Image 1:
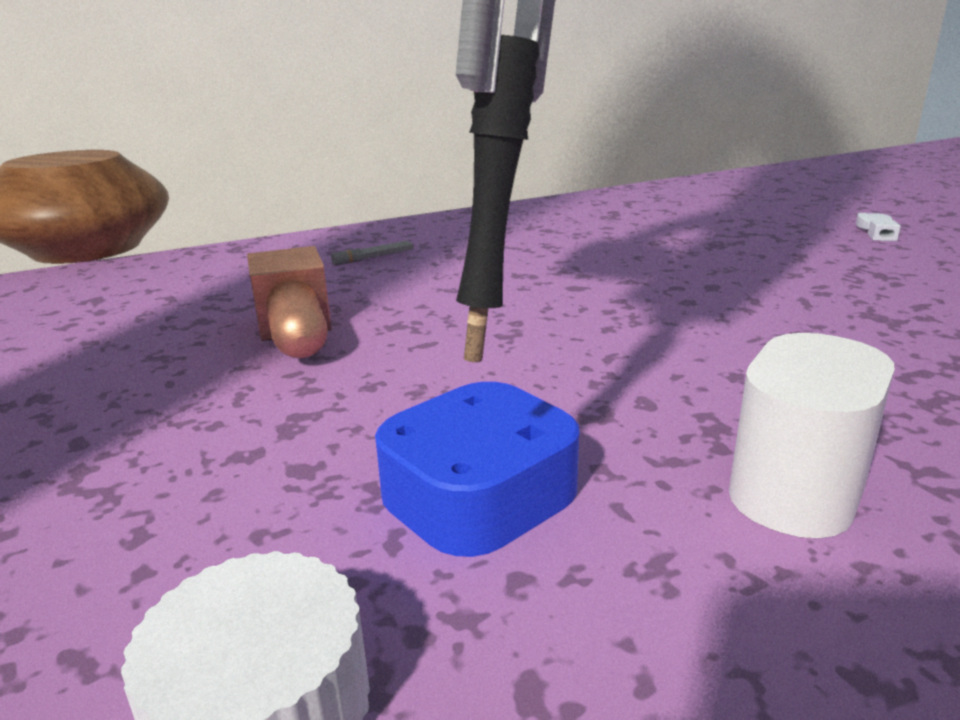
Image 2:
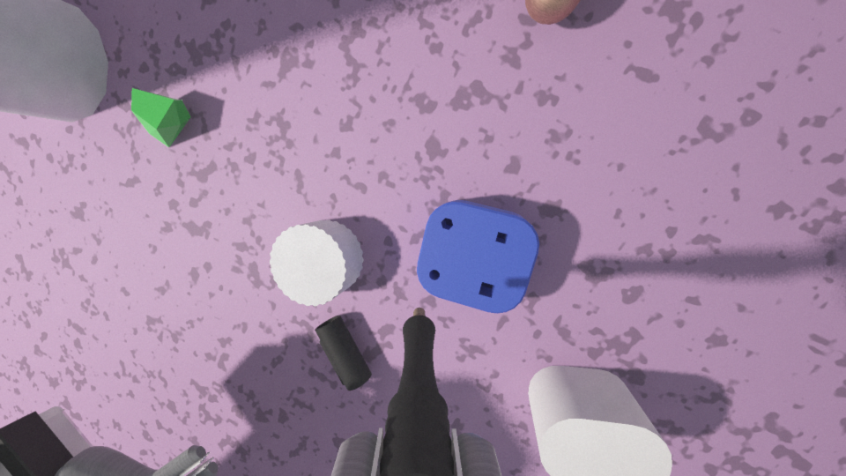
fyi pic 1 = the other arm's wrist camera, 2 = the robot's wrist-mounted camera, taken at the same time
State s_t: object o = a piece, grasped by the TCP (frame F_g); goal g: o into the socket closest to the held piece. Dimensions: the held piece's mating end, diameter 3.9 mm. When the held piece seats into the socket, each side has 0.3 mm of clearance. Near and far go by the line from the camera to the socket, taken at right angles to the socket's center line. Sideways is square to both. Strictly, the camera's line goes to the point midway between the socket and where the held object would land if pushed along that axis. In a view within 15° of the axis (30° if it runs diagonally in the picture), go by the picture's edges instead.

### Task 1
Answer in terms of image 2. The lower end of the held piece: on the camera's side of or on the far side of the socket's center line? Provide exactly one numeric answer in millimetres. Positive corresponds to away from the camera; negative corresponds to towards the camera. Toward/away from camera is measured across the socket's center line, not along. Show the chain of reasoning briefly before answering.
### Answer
Image 2: tip at (419,312), socket at (434,275)
Image 1: tip at (472,359), socket at (461,467)
Let g be the gap along the axis, d the offset away from image 2's camera, and s the offset to the right in image 2
s ≈ 1.9 mm
In image 2 it looks 12.9 mm out along the axis: 0.32 g + 0.95 d - 0.02 s = 12.9
In image 1 it looks 21.5 mm out along the axis: 0.82 g - 0.52 d + 0.22 s = 21.5
Solving: g = 28.3 mm, d = 4.1 mm
Answer: 4.1
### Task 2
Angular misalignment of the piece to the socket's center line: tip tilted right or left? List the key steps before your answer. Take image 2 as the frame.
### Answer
Tip at (419,312)
50 mm back along its center line: (417,441)
If it were straight, that would be at (355,430)
The difference has a component of 58.9 px right
At about 6.16 px/mm, that's 58.9 / 6.16 = 9.6 mm
Its rear end leans asin(9.6 / 50) = 11° that way, so its tip points left
Answer: Left
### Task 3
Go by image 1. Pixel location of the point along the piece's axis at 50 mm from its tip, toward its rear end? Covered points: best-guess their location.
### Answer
(502,100)
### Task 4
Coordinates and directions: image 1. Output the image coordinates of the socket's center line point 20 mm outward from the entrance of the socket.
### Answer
(457,388)
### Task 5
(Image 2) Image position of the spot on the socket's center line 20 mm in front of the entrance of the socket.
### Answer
(424,291)
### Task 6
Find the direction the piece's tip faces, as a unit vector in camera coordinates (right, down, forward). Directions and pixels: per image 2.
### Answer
[0.00, -0.19, 0.98]
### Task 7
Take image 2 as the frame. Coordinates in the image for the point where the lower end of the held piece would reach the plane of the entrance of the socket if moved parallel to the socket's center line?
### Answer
(433,285)
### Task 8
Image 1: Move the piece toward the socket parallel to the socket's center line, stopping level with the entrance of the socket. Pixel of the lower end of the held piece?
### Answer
(476,475)
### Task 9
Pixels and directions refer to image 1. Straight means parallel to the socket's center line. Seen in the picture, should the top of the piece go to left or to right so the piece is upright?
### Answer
left
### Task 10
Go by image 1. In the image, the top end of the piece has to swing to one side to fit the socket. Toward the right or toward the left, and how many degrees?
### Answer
Toward the left, 8°
